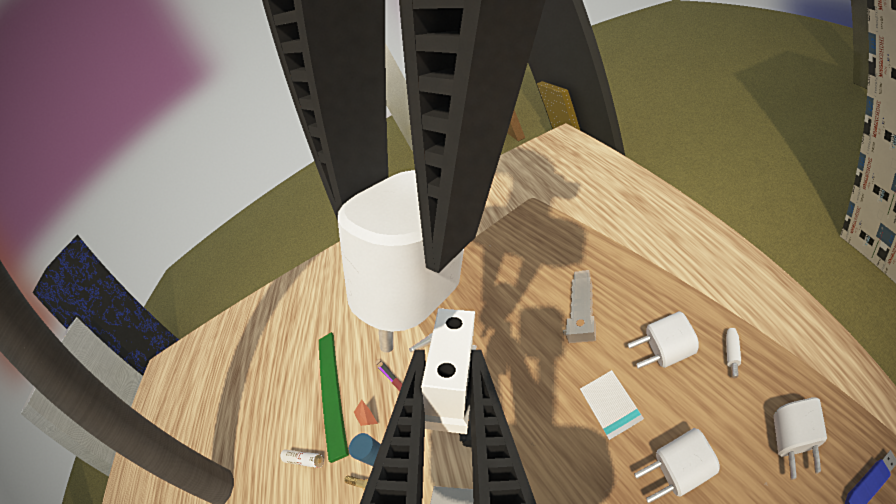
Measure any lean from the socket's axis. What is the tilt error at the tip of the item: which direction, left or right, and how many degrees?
Left, 5.2°
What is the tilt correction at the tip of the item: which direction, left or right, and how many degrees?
Right, 5.2°
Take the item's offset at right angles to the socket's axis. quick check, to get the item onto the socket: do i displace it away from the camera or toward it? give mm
toward the camera, 7 mm
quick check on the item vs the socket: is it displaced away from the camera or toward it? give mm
away from the camera, 7 mm
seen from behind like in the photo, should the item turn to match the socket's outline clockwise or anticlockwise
anticlockwise
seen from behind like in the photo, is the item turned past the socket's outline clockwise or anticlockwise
clockwise
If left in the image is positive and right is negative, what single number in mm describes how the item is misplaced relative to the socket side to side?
+14 mm
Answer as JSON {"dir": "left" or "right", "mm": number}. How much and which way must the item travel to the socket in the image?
{"dir": "right", "mm": 14}
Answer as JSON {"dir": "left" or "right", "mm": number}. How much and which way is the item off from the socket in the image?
{"dir": "left", "mm": 14}
